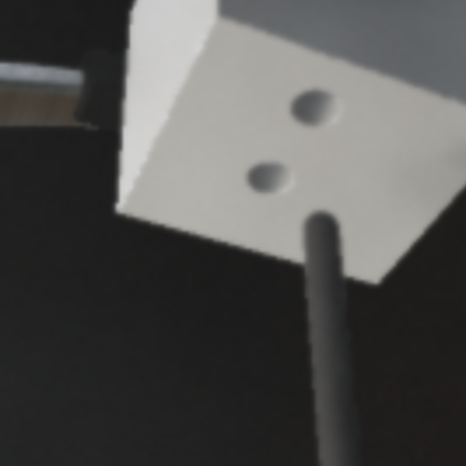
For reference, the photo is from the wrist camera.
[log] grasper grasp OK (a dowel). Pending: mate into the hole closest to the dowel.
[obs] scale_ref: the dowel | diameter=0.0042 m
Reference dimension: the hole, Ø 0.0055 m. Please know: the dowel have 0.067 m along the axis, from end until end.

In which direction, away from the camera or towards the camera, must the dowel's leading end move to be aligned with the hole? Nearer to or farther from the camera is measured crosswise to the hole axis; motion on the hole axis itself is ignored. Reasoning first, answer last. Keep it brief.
Tip at (319, 215), hole at (316, 109)
Gap along the axis ≈ 11.7 mm
Pushed straight in, it lands at (318, 133)
Its miss has a component of 24.8 px away from the camera
Scale that way ≈ 6.29 px/mm
Offset = 24.8 / 6.29 = 3.9 mm
Final answer: Towards
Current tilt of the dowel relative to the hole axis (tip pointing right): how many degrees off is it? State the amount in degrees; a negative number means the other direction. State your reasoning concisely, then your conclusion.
Tip at (319, 215)
30 mm back along its center line: (339, 451)
If it were straight, that would be at (324, 456)
The difference has a component of 15.0 px right
At about 9.97 px/mm, that's 15.0 / 9.97 = 1.5 mm
Its back end leans asin(1.5 / 30) = 3° that way, so its tip points left
Final answer: -3
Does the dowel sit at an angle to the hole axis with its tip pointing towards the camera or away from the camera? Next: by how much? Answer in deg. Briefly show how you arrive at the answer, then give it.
Tip at (319, 215)
30 mm back along its center line: (339, 451)
If it were straight, that would be at (324, 456)
The difference has a component of 4.1 px towards the camera
At about 4.53 px/mm, that's 4.1 / 4.53 = 0.9 mm
Its back end leans asin(0.9 / 30) = 2° that way, so its tip points away from the camera
Final answer: 2° away
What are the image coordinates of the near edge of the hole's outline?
(315, 91)
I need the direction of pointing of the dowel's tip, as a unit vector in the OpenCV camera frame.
[-0.06, -0.90, 0.44]
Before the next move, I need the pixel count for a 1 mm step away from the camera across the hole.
6.5
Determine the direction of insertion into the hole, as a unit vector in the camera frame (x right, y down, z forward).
[-0.02, -0.91, 0.41]
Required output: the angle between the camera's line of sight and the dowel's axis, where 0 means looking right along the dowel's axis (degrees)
50
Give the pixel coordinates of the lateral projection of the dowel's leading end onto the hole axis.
(317, 192)
